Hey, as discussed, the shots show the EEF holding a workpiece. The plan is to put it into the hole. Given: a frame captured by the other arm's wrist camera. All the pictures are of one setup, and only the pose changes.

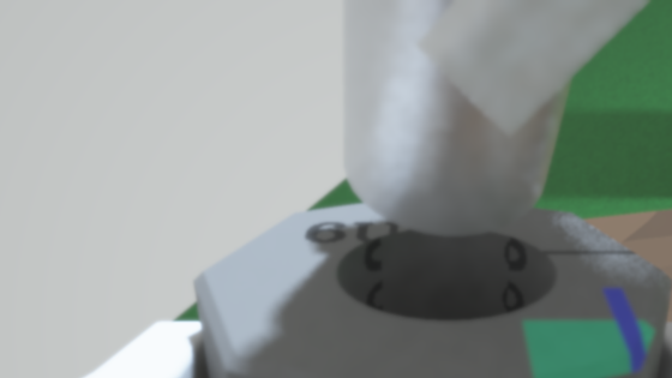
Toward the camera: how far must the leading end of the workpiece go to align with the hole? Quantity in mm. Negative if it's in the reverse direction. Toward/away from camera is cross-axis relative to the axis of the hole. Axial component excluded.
+2.5
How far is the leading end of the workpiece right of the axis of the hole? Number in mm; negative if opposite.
-0.3
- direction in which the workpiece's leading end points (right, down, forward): [-0.08, 0.61, 0.79]

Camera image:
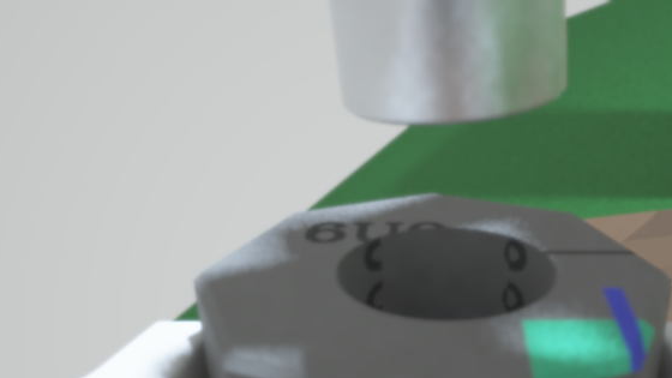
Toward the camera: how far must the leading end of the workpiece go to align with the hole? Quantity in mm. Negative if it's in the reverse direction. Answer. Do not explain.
-2.7
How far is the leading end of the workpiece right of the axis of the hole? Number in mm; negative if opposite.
+0.7
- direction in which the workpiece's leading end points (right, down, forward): [0.09, 0.87, 0.49]

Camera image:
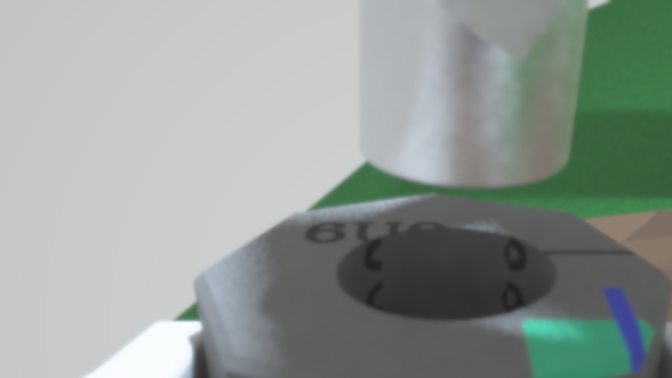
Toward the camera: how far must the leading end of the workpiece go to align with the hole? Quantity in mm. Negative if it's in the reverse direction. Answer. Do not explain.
+0.4
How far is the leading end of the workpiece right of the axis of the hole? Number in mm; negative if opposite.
+1.9
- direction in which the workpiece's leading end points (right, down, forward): [-0.04, 0.86, 0.51]

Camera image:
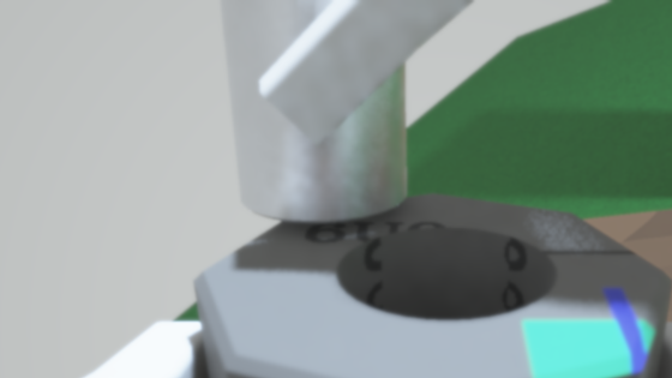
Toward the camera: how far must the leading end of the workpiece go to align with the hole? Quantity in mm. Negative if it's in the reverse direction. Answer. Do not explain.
+23.6
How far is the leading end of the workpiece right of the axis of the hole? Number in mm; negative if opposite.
-16.5
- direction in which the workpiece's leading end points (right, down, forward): [0.00, 0.90, 0.44]

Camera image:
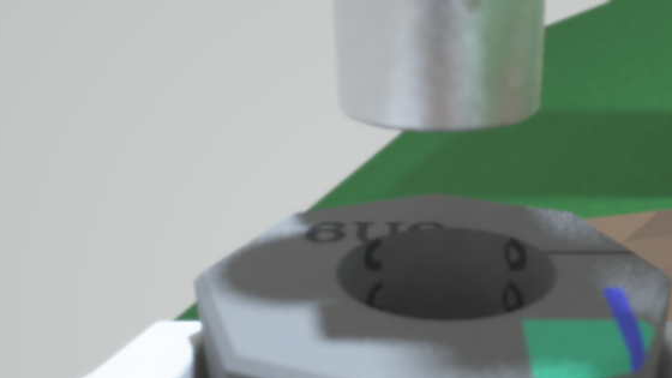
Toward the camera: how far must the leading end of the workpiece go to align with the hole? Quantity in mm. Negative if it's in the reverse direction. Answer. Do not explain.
+7.0
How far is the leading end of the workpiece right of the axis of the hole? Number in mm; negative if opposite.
-1.1
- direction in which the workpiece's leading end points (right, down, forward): [0.00, 0.88, 0.48]

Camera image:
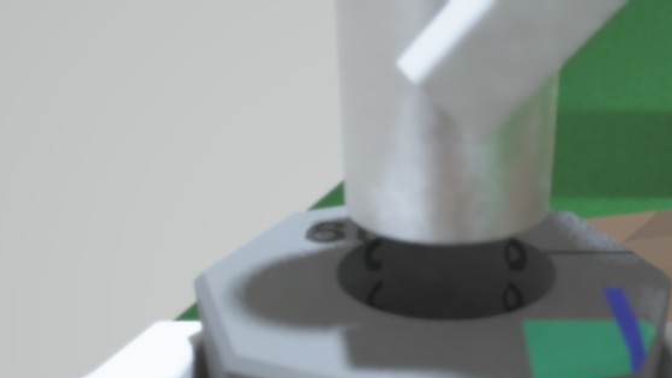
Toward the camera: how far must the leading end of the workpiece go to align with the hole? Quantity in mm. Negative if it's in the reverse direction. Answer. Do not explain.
0.0
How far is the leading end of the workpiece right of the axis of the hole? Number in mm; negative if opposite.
0.0
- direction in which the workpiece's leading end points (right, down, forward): [0.00, 0.88, 0.48]

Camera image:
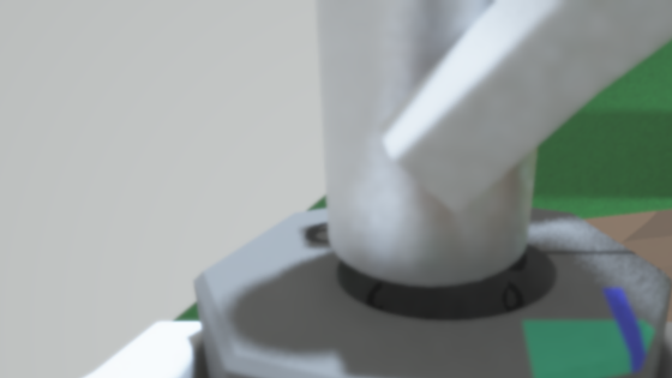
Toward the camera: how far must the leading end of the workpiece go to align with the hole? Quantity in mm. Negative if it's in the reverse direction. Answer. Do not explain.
+0.3
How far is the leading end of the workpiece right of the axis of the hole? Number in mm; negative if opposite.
-2.3
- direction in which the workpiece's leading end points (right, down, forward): [-0.02, 0.81, 0.58]

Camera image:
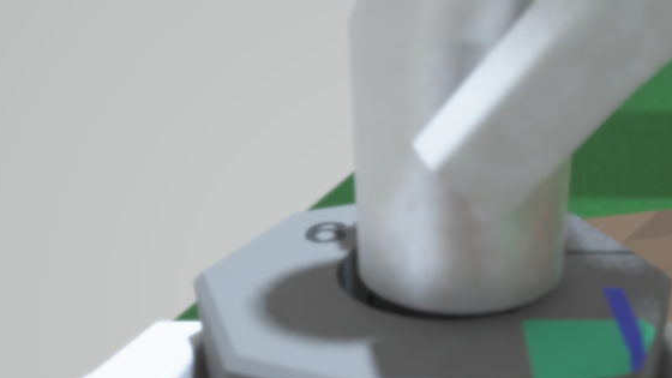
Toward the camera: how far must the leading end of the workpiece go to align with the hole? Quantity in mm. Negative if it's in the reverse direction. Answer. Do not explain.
-3.2
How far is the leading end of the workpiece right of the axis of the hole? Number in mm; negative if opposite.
+1.7
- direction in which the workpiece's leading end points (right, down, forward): [0.00, 0.88, 0.48]
